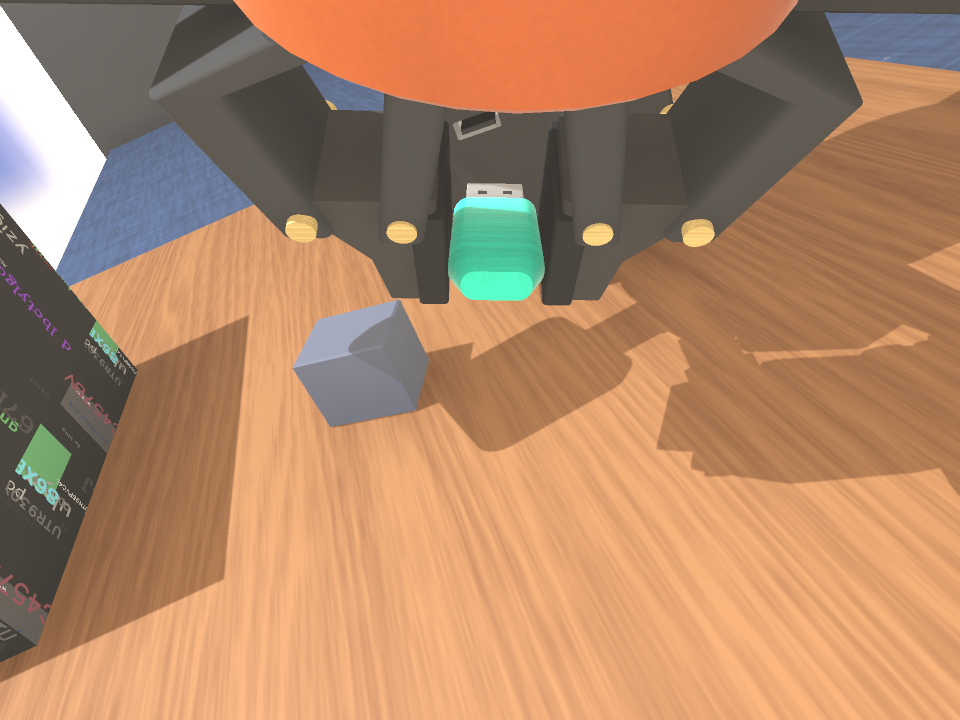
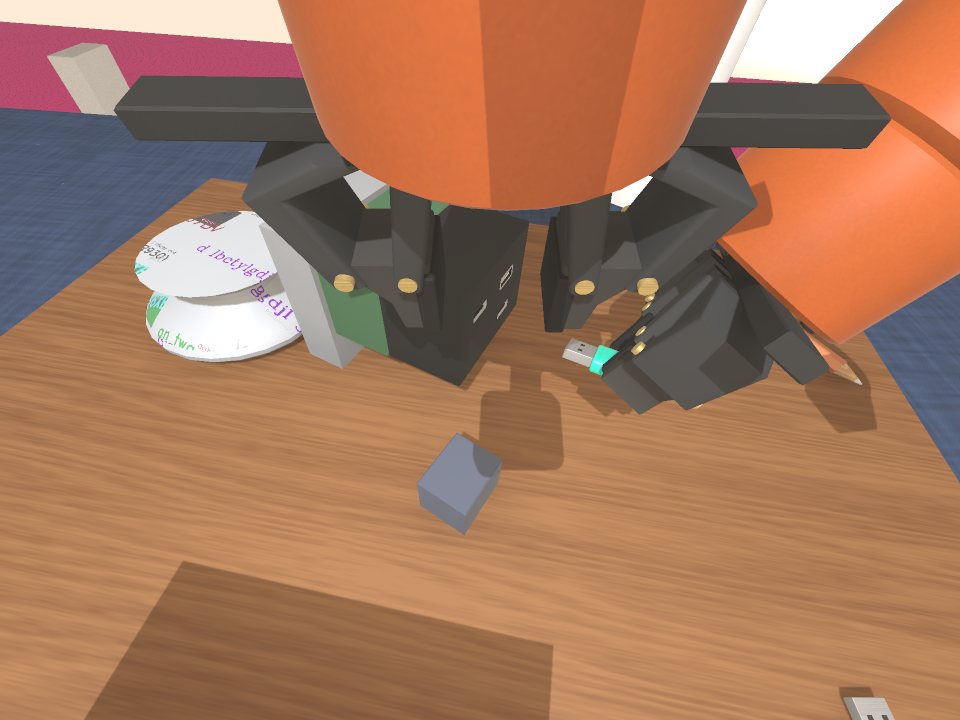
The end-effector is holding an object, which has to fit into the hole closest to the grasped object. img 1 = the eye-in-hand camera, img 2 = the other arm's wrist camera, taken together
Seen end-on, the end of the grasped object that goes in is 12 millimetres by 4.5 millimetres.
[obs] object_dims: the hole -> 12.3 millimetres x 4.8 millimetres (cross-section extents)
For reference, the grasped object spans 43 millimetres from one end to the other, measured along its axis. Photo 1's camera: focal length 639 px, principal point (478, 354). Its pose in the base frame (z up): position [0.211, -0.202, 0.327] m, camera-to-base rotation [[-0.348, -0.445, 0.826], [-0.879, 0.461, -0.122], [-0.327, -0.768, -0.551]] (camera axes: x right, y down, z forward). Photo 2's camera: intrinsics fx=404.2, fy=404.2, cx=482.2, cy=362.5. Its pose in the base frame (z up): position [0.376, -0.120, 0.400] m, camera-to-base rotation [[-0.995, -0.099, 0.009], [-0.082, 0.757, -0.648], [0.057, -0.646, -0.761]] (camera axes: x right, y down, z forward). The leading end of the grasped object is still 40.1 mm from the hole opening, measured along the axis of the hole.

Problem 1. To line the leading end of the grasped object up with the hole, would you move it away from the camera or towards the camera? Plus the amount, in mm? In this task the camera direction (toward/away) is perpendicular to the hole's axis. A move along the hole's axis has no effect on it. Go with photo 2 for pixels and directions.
5.2 mm towards
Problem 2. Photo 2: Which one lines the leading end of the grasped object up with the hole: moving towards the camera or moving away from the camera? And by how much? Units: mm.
5.2 mm towards
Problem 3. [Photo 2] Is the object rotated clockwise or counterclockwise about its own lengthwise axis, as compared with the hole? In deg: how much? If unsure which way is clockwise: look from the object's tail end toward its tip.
20 degrees clockwise
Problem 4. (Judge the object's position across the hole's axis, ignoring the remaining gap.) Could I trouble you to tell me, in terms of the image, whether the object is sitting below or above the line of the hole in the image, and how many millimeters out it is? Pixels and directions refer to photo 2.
Below, 1.0 mm
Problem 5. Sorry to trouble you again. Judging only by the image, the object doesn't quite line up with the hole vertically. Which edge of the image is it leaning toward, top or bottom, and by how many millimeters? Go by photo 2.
Bottom, 1.0 mm
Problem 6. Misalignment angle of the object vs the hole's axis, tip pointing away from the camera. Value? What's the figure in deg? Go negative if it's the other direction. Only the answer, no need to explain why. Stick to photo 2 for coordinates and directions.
1
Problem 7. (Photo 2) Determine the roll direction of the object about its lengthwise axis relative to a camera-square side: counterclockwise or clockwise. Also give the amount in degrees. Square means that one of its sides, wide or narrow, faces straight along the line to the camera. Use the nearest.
26 degrees counterclockwise
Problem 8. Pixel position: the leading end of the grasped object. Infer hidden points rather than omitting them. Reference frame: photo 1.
(494, 193)
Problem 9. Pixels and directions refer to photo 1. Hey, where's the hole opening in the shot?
(477, 124)
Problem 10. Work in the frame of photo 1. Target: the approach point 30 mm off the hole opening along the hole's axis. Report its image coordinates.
(475, 163)
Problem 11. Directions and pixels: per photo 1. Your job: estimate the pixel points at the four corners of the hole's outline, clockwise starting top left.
(452, 123), (496, 108), (501, 125), (458, 140)
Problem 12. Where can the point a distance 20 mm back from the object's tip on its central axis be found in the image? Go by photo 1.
(495, 229)
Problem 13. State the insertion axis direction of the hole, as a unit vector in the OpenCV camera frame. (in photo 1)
[0.01, -0.59, 0.81]
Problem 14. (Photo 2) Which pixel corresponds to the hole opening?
(480, 311)
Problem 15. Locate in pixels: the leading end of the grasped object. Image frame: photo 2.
(566, 347)
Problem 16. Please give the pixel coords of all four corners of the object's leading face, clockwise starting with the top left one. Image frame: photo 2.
(571, 337), (568, 346), (561, 357), (565, 348)
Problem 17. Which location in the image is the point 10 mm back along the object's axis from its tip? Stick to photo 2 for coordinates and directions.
(589, 355)
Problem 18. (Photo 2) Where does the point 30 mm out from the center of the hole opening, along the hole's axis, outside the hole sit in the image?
(544, 335)
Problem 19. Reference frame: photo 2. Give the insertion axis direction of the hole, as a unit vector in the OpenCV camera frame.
[-0.89, -0.38, 0.25]
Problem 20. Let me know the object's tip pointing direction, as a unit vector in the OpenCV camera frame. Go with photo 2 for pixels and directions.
[-0.89, -0.36, 0.27]
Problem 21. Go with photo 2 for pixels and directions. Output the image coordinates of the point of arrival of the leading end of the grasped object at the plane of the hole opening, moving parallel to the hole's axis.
(482, 314)
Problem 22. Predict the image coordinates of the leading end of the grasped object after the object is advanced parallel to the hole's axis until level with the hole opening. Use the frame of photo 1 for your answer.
(492, 136)
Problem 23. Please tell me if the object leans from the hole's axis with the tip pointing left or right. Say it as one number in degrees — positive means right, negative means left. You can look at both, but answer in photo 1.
0
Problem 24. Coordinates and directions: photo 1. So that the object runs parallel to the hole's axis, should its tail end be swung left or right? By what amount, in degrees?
0 degrees
